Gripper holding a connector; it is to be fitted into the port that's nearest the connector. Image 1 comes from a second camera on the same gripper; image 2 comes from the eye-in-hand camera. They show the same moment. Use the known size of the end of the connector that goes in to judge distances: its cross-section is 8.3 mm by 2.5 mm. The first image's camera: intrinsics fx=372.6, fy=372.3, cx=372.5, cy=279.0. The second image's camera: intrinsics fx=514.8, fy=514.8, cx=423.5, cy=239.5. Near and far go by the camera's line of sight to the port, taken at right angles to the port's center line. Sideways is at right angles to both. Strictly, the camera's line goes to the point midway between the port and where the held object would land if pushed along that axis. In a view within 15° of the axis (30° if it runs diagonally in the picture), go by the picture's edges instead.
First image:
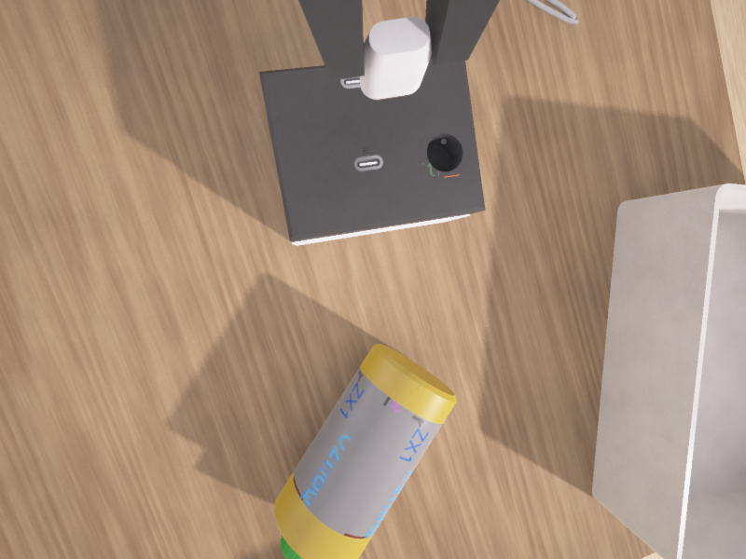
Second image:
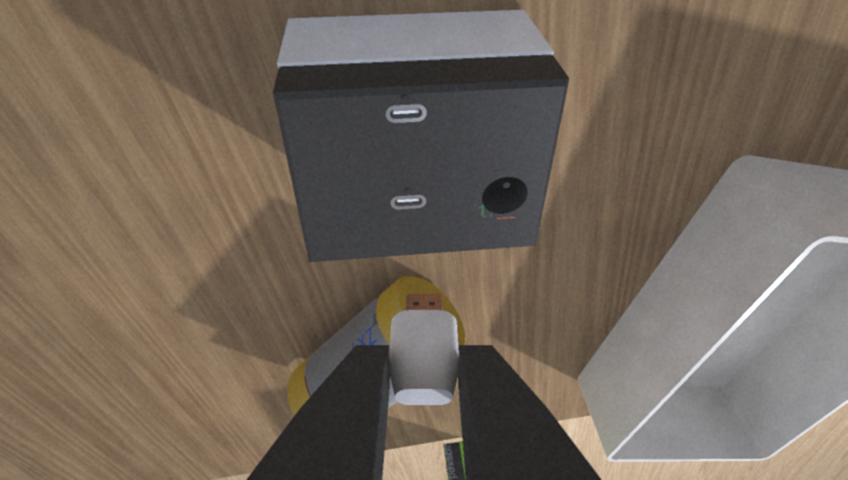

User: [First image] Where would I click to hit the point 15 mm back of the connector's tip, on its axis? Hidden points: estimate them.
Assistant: [393, 64]
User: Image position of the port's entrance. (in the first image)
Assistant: [368, 163]
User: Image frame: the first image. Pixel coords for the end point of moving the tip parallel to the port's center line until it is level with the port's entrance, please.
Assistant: [365, 144]
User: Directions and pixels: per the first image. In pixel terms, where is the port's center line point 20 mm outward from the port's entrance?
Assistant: [377, 148]
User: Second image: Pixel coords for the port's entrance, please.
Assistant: [408, 202]
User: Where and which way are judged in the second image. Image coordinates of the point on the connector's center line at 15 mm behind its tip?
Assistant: [424, 350]
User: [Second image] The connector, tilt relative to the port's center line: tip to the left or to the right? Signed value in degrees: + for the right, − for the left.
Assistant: 6
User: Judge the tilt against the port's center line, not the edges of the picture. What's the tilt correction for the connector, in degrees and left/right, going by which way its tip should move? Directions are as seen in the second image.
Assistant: 6° left
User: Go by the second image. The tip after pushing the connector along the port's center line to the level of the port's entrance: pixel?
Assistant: [408, 183]
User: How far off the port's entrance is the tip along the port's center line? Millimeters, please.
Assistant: 44 mm
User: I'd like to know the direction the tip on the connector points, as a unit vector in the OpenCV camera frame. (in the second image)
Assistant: [0.00, -0.68, 0.74]
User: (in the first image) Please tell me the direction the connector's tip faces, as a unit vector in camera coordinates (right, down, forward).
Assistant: [-0.04, -0.09, 1.00]
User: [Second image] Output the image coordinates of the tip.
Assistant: [424, 296]
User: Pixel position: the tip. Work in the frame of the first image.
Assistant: [387, 93]
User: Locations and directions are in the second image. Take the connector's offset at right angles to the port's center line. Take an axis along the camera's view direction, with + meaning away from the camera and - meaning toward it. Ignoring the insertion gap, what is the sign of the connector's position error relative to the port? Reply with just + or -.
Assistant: -
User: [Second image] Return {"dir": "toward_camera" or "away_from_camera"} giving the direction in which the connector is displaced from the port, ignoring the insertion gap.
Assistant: {"dir": "toward_camera"}
